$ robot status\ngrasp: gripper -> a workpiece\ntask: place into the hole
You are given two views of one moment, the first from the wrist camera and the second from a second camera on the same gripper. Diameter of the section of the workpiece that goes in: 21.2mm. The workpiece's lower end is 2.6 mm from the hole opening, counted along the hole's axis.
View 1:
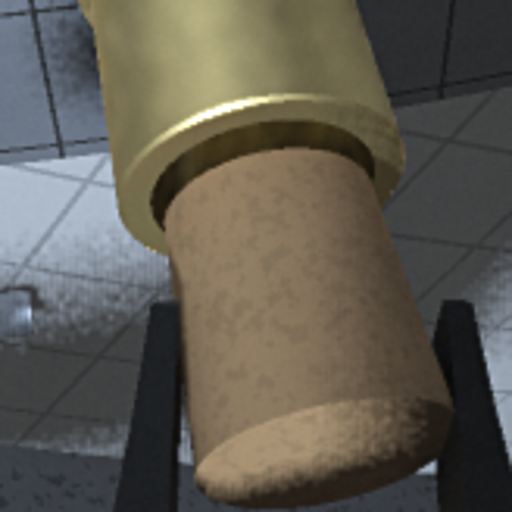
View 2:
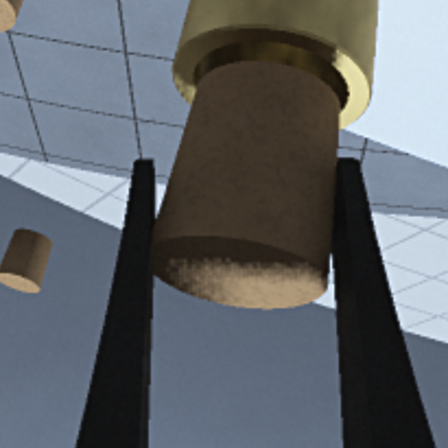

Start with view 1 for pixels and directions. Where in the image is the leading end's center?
[269, 212]
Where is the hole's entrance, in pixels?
[263, 190]
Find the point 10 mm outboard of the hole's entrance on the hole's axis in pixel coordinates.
[284, 276]
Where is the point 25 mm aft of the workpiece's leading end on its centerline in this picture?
[325, 445]
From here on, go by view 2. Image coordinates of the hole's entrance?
[270, 88]
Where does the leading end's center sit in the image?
[267, 104]
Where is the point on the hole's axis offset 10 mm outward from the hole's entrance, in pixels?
[259, 148]
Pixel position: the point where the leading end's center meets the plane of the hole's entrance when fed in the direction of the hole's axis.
[270, 88]
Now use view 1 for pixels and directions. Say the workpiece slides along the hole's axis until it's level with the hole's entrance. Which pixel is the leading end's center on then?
[264, 190]
